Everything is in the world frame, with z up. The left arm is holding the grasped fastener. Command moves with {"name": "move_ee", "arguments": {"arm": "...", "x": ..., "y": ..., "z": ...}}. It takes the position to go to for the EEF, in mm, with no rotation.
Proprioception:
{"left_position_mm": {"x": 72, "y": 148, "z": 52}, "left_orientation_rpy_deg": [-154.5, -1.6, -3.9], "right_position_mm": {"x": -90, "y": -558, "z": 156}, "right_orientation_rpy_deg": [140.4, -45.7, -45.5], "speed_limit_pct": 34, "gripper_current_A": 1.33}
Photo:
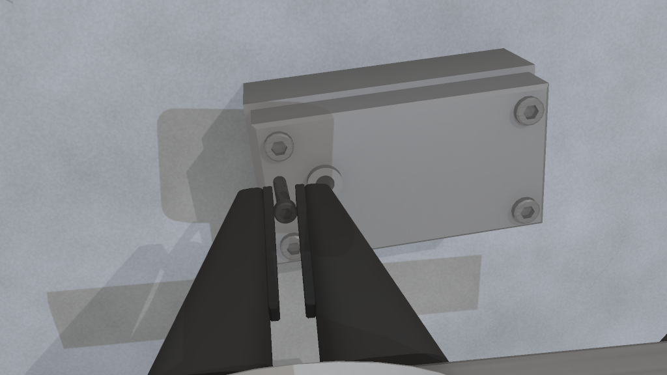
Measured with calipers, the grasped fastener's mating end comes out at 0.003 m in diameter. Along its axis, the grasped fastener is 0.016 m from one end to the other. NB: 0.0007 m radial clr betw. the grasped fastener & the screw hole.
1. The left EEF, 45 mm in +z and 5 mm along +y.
{"name": "move_ee", "arguments": {"arm": "left", "x": 72, "y": 153, "z": 97}}
